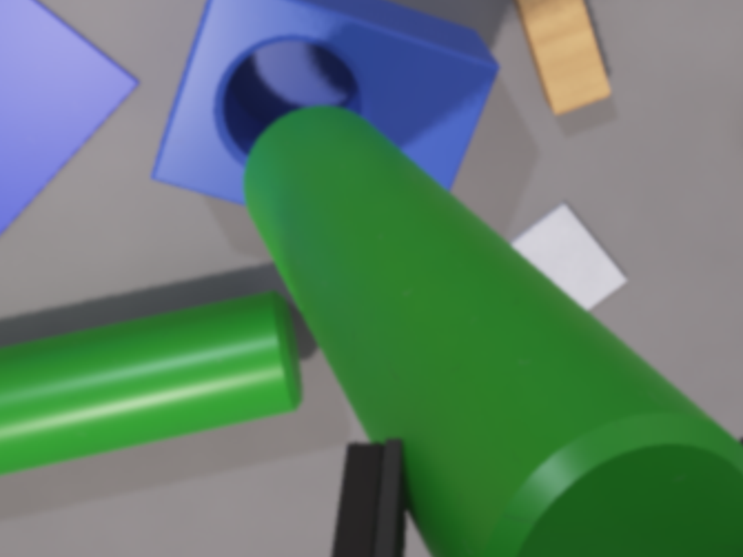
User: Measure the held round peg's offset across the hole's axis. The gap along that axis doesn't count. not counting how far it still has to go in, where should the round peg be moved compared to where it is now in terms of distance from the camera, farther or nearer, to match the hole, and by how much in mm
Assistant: nearer, 6.5 mm

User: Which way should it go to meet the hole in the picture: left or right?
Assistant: Left

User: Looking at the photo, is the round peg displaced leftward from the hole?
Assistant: No

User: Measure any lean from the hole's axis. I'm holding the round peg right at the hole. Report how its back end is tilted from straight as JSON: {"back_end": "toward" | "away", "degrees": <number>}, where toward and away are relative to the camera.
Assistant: {"back_end": "toward", "degrees": 5}

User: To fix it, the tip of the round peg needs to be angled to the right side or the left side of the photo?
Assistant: It needs to be angled to the right side.
